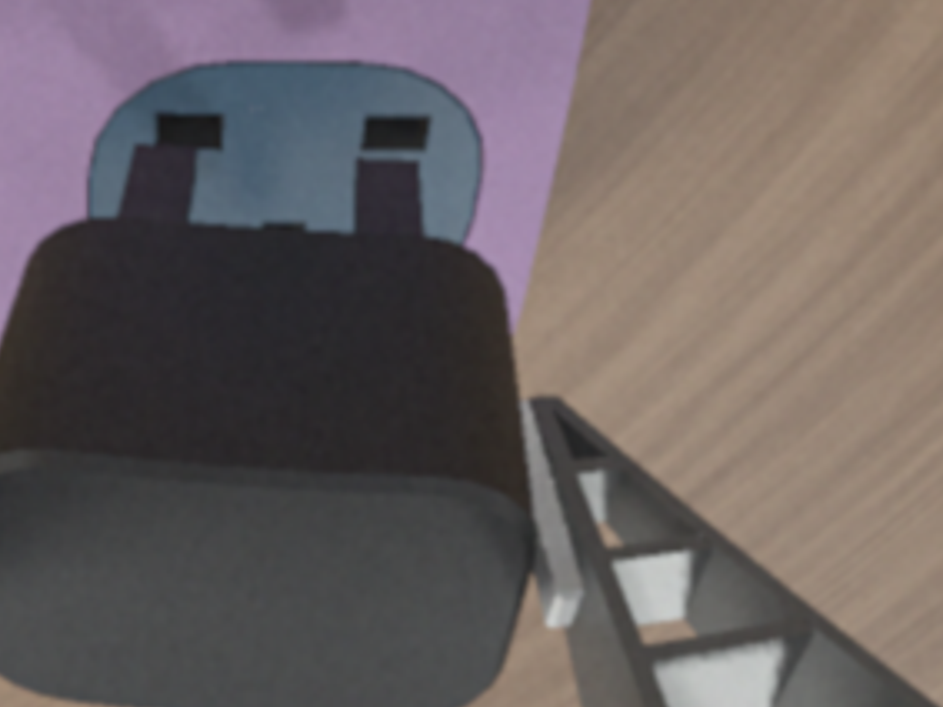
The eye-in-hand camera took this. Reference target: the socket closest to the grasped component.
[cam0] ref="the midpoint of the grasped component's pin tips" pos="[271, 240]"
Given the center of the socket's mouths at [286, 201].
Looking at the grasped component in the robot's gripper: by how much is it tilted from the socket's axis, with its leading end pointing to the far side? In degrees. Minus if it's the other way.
5
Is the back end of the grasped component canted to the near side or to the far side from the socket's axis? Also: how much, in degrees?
5 degrees to the near side
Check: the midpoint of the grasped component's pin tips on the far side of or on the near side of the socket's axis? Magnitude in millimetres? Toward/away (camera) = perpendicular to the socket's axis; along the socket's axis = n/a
2 mm to the near side
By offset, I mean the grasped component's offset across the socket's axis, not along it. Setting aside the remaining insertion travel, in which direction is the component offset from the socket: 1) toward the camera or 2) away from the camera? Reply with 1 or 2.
1
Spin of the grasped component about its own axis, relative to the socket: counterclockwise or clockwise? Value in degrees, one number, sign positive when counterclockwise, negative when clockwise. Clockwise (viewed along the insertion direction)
1
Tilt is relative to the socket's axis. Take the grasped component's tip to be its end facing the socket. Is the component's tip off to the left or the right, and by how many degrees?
The right, 6°
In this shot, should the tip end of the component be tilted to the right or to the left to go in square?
It should be tilted to the left.
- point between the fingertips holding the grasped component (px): [241, 429]
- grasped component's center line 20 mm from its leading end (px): [259, 368]
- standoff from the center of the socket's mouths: 9 mm
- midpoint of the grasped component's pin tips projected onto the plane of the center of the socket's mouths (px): [265, 187]
